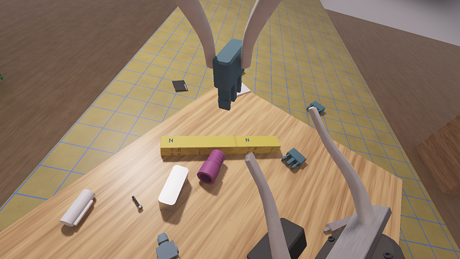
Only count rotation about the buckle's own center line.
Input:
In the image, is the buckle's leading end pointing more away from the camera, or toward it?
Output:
Away
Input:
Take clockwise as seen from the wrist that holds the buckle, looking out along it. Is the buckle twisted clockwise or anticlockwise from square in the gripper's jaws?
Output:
Clockwise
